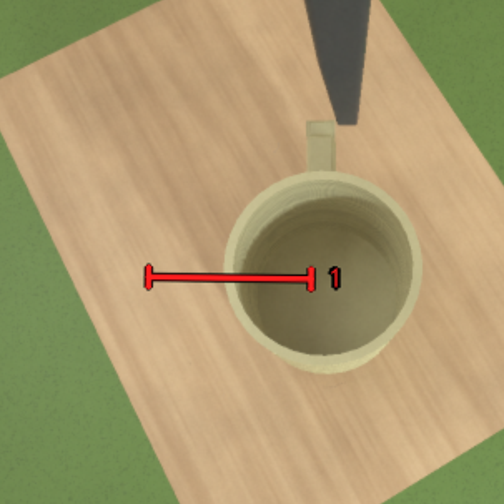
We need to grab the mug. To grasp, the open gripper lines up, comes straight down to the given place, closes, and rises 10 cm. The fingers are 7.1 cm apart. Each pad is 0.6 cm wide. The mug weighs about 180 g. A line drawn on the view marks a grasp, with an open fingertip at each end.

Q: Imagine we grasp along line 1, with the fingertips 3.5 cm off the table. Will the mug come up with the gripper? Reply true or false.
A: true
